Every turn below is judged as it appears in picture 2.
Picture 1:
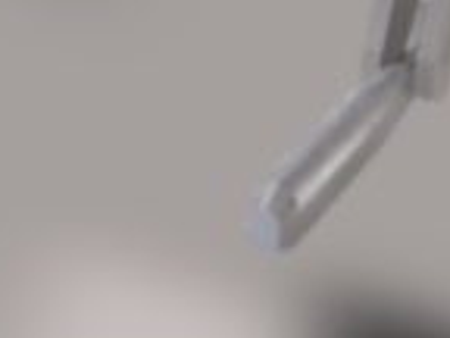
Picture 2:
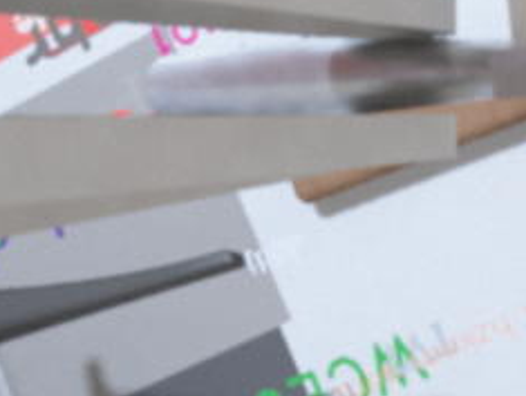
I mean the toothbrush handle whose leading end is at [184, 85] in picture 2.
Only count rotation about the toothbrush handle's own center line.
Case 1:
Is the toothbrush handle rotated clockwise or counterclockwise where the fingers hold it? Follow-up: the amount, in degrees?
Counterclockwise, 7°
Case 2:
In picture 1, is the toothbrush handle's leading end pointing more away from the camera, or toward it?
Toward
